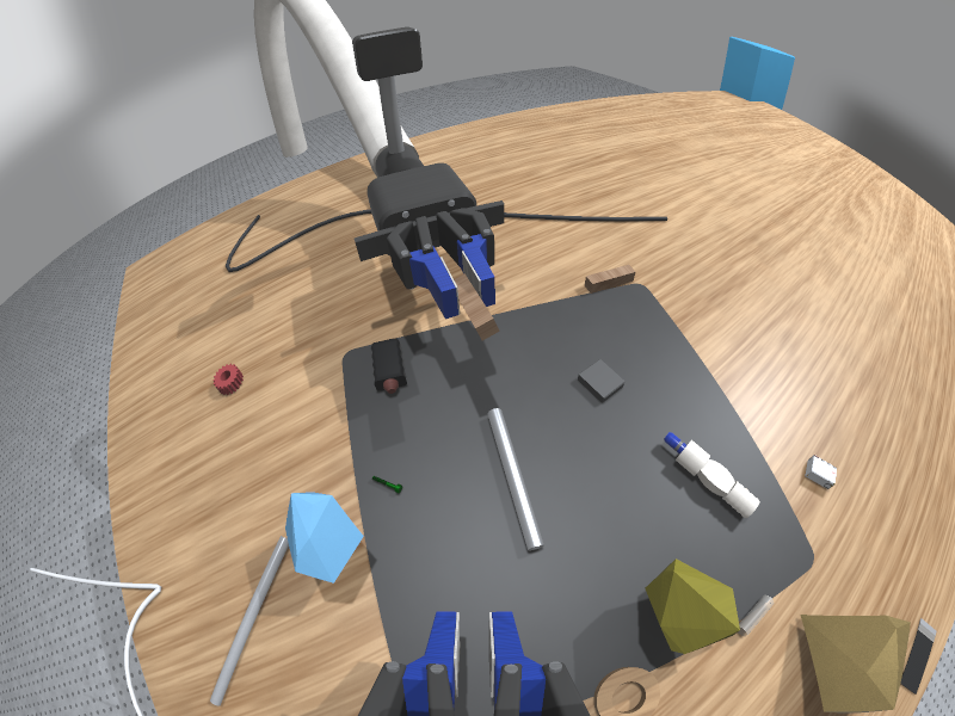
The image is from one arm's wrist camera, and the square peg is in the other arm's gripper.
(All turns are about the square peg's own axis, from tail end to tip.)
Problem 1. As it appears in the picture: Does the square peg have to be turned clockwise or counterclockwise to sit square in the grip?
clockwise

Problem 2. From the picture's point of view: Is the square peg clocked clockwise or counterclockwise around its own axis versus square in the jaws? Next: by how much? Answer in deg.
counterclockwise, 17°

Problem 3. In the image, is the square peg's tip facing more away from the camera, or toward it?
toward

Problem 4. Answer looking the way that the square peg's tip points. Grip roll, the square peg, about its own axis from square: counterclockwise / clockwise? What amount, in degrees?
clockwise, 17°
